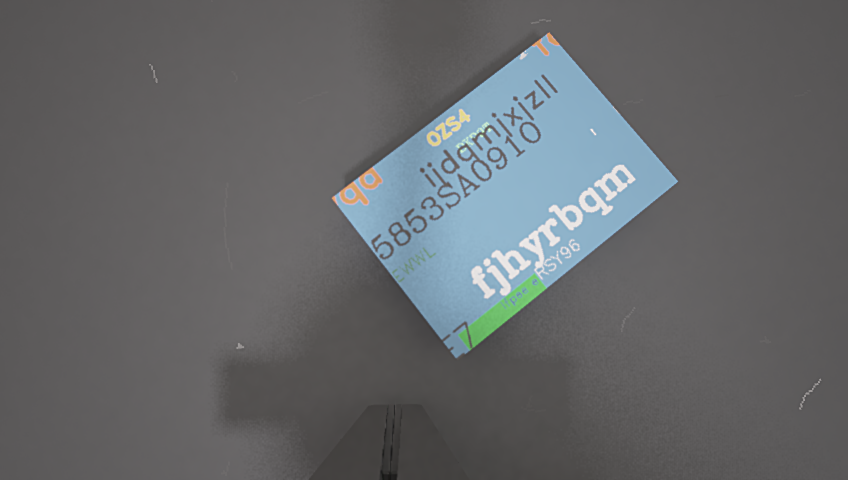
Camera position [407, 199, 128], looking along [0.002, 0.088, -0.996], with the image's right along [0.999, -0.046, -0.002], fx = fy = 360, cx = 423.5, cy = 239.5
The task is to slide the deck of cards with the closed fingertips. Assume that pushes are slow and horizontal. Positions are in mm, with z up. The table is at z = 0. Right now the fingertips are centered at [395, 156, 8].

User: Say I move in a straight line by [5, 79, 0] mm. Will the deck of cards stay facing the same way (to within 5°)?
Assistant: No.
